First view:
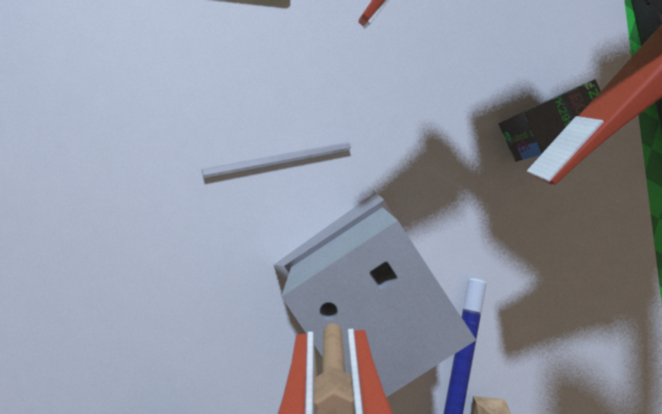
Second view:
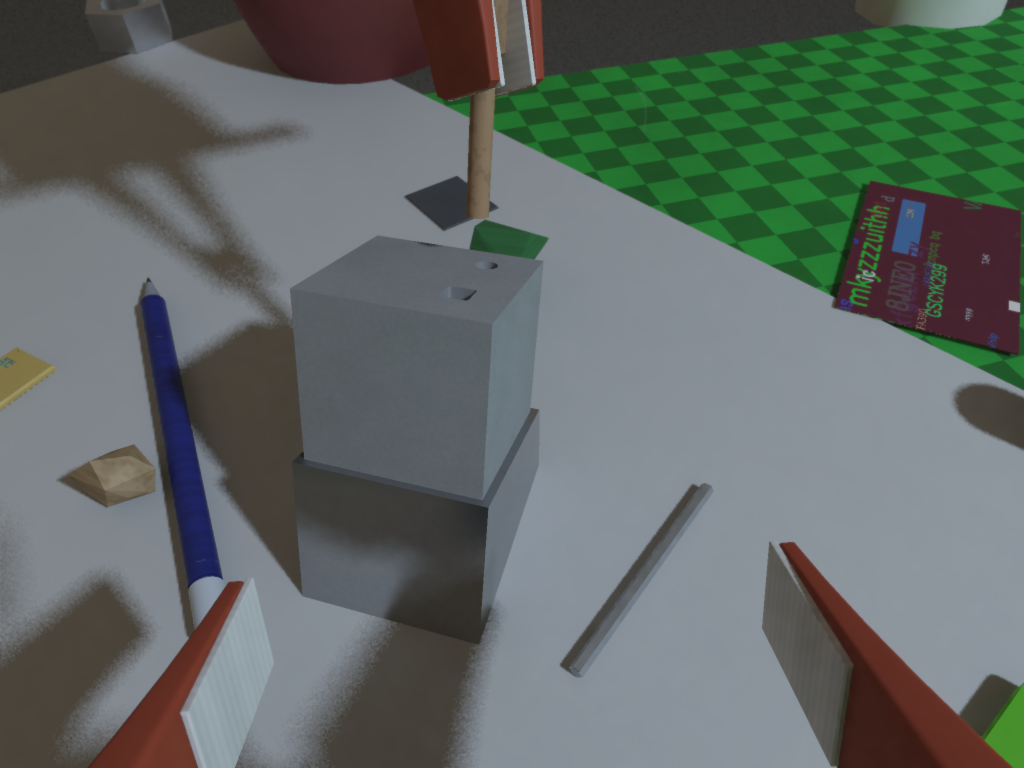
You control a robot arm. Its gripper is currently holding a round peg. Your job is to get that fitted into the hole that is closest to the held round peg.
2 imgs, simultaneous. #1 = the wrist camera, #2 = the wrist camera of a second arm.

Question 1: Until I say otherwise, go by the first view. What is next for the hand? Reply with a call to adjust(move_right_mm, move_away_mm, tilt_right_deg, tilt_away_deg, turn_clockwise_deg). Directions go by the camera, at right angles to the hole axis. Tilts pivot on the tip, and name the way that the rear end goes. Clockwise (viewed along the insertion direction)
adjust(-1.0, -2.6, 0, 0, 0)
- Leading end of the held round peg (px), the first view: [332, 332]
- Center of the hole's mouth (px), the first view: [328, 311]
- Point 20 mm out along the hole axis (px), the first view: [328, 335]
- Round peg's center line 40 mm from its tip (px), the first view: [334, 407]
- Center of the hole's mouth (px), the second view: [486, 265]
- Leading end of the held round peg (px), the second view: [477, 215]
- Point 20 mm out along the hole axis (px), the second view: [491, 171]
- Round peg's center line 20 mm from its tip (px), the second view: [481, 115]
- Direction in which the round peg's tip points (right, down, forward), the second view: [-0.07, 0.88, 0.47]
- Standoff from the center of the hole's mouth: 10.3 mm
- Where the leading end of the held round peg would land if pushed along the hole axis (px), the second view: [475, 262]
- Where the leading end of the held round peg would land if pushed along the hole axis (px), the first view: [332, 320]
